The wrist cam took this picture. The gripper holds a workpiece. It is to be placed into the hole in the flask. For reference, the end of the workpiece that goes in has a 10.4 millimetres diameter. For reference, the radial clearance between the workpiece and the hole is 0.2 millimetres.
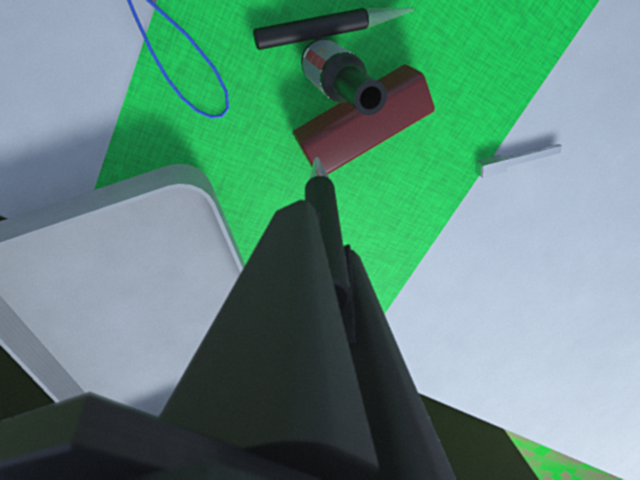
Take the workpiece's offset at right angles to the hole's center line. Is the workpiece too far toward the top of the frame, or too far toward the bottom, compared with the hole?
Too far toward the bottom

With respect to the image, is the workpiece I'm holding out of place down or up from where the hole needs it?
down

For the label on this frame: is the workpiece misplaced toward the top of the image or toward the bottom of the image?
Bottom

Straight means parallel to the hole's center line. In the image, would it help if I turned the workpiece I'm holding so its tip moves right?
No

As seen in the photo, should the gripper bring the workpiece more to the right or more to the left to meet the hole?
It should bring it more to the right.

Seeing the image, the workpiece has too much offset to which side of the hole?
The left
